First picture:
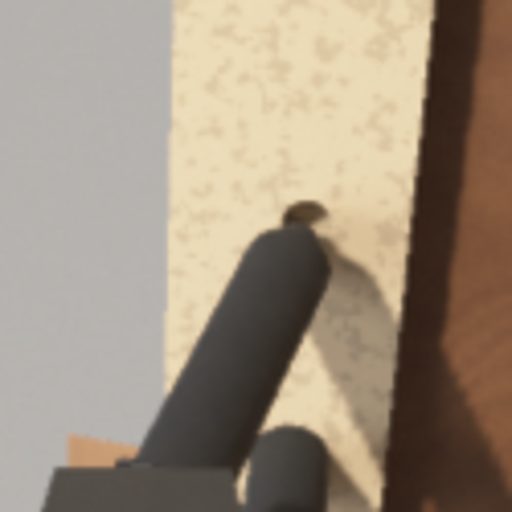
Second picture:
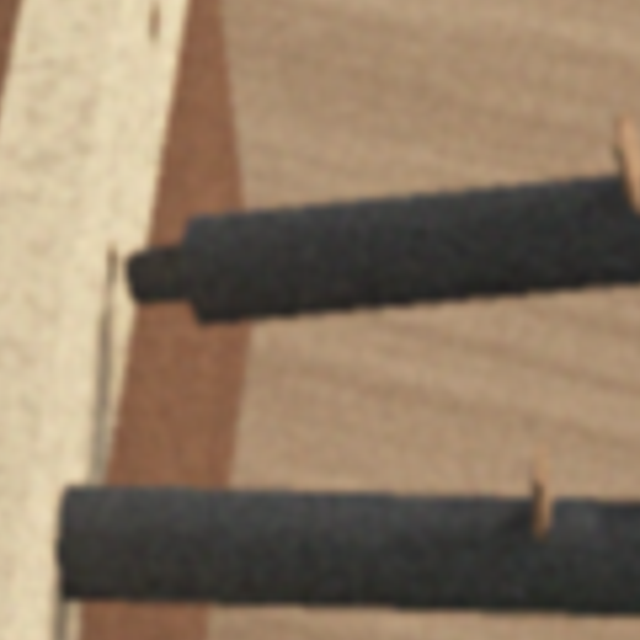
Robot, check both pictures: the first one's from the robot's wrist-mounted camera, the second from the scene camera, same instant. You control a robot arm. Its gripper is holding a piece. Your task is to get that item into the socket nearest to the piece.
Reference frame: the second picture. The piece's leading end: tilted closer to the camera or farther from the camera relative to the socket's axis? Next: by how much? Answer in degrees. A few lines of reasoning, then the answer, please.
If it were straight, the piece would be seen about 81° from end-on
It's seen about 73° from end-on
Its back end leans 81 - 73 = 8° closer to the camera, so its leading end points farther from the camera
=> farther, 8 deg

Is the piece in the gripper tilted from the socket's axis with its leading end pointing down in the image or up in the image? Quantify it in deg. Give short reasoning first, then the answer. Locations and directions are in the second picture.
Leading end at (130, 277)
30 mm back along its center line: (534, 238)
If it were straight, that would be at (545, 285)
The difference has a component of 46.6 px up in the image
At about 14.09 px/mm, that's 46.6 / 14.09 = 3.3 mm
Its back end leans asin(3.3 / 30) = 6° that way, so its leading end points down in the image
=> down, 6 deg

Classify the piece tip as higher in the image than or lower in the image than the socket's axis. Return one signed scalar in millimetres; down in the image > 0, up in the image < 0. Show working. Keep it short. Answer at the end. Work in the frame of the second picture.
Leading end at (130, 277), socket at (111, 271)
Gap along the axis ≈ 1.6 mm
Pushed straight in, it lands at (109, 277)
Its miss has a component of 6.1 px down in the image
Scale that way ≈ 13.79 px/mm
Offset = 6.1 / 13.79 = 0.4 mm
=> 0.4

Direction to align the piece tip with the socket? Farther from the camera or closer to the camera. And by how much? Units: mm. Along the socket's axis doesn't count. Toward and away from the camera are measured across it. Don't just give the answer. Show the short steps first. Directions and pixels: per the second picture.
The second picture: leading end at (130, 277), socket at (111, 271)
The first picture: leading end at (300, 240), socket at (306, 223)
Let g be the gap along the axis, d the offset away from the second picture's camera, and s the offset downward in the second picture
s ≈ 0.4 mm
In the second picture it looks 1.4 mm out along the axis: 0.99 g + 0.16 d = 1.4
In the first picture it looks 1.7 mm out along the axis: 0.47 g - 0.65 d + 0.6 s = 1.7
Solving: g = 1.6 mm, d = -1.1 mm
=> farther, 1.1 mm
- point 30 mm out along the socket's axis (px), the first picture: (285, 399)
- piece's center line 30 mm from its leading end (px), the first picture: (212, 417)
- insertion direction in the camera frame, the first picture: [0.13, -0.62, 0.77]
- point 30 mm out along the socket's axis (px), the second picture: (524, 279)
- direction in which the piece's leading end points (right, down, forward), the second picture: [-0.95, 0.10, 0.29]
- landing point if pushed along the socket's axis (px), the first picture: (301, 232)

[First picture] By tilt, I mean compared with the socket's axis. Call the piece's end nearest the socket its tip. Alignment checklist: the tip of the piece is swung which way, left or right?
right

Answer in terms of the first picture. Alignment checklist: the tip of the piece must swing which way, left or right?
left
